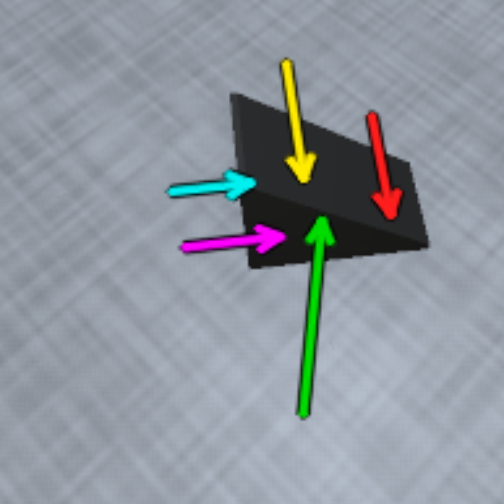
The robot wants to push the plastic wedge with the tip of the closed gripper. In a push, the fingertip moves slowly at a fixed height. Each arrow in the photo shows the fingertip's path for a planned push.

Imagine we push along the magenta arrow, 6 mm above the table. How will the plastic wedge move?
It slides, and turns counterclockwise by about 20° (seen from above).
